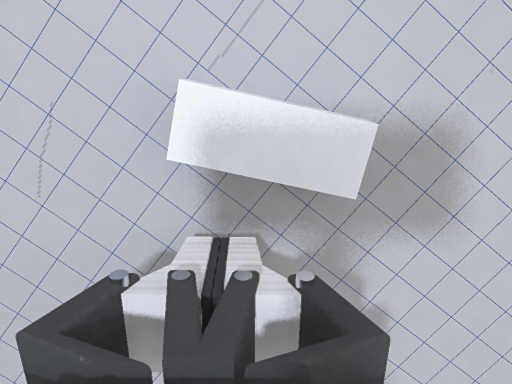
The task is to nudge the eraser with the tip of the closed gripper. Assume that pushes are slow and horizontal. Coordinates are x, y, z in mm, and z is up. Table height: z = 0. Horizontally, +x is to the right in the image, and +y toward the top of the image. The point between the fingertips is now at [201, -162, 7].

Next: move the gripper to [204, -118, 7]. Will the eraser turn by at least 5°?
Yes
